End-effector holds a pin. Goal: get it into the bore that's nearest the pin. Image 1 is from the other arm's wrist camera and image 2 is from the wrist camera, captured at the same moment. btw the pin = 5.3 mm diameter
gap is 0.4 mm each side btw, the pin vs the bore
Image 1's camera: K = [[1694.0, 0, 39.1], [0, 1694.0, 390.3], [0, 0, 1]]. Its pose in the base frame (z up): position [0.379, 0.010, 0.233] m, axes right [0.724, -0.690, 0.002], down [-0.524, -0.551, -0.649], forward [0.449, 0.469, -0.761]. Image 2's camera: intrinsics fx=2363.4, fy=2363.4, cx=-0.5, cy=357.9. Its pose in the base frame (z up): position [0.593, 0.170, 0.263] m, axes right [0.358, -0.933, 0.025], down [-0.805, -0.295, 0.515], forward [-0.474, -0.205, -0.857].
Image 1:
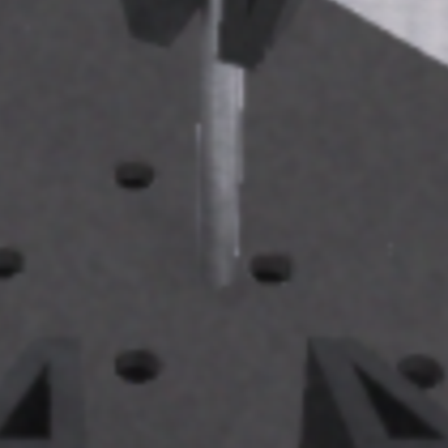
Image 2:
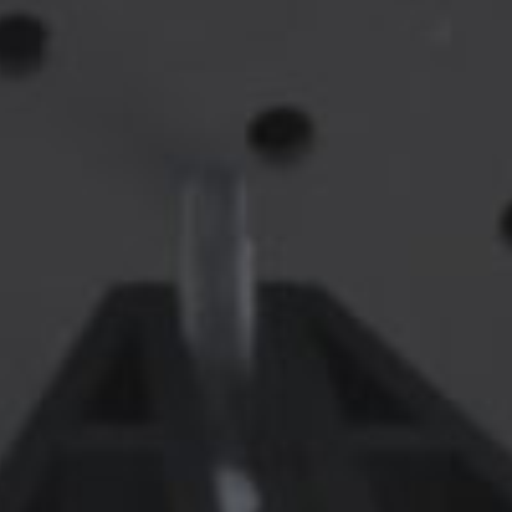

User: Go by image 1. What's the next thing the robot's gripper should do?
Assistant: Swing the pin's tail end 4 degrees right and 6 degrees to the near side, pivoting on its tip. Shift the pin 7 mm right and 3 mm to the far side. Then push it straight in.
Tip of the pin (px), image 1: (217, 274)
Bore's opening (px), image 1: (270, 265)
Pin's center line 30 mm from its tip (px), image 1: (221, 88)
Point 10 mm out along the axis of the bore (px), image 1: (277, 212)
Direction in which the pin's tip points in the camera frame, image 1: [0.06, 0.73, 0.68]
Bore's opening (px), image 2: (280, 139)
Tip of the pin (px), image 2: (216, 192)
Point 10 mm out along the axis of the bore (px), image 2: (295, 188)
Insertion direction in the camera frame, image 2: [-0.03, -0.52, 0.86]
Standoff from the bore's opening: 0 mm
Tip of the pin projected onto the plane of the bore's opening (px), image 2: (215, 189)
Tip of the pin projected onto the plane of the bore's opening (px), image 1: (217, 277)
